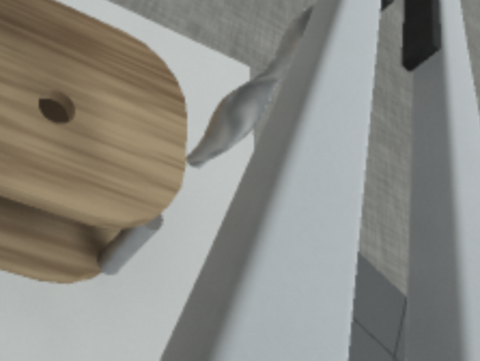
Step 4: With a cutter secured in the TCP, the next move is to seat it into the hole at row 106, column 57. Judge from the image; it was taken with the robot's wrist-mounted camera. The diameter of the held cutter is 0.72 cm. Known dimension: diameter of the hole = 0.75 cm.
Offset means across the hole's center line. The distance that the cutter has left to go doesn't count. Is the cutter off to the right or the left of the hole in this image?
The right
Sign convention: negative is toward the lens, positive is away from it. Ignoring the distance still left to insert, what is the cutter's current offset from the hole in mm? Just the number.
-9.3
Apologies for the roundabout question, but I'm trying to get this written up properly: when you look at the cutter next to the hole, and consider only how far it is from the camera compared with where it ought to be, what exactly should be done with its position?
Move it farther from the camera
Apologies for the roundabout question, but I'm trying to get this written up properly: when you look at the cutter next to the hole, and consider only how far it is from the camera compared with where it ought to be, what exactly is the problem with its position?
It's too close to the camera
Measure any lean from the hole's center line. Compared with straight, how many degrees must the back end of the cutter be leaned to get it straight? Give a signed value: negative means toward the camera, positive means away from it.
-19°
